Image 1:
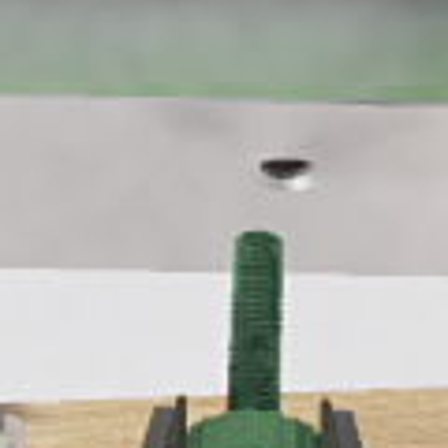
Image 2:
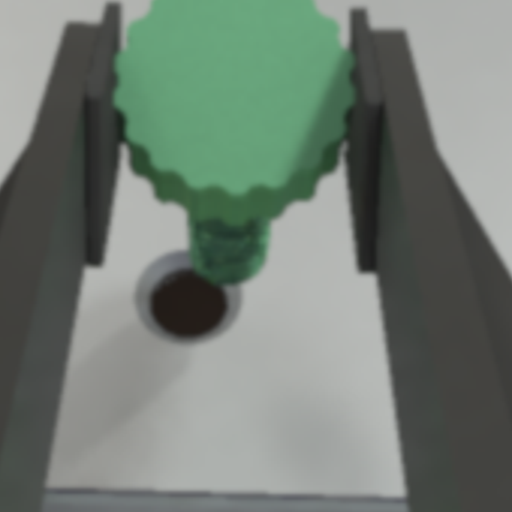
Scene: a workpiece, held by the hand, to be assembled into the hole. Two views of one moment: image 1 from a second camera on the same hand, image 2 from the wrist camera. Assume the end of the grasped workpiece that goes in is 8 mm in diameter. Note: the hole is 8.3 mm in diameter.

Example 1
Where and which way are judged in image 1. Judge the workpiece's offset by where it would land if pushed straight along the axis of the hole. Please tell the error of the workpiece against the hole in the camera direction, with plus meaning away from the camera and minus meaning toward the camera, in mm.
-2 mm

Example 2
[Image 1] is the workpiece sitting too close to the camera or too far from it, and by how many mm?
too close to the camera, 2 mm

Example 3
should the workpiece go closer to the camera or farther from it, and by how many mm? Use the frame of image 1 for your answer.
farther from the camera, 2 mm

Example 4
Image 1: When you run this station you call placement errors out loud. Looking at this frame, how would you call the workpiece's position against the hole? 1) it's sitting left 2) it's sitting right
1

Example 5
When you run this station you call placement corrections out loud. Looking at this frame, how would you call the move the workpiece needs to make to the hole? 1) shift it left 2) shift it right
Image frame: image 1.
2

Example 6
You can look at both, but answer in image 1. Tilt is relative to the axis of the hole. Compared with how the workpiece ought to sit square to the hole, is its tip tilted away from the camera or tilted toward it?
Away from the camera
